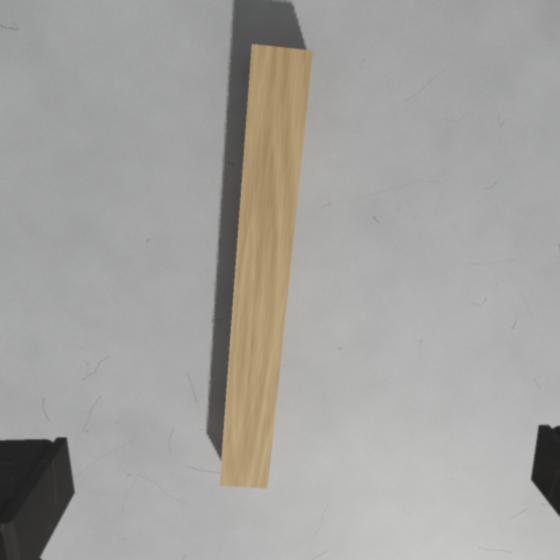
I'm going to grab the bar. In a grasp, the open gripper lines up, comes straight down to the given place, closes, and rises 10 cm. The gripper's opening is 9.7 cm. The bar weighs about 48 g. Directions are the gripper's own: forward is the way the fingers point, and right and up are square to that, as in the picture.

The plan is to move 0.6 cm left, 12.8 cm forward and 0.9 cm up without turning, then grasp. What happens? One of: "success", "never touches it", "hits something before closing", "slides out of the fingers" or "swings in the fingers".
success

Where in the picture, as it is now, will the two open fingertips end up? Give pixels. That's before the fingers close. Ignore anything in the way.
(160, 270) and (377, 265)

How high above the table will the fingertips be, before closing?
0.8 cm
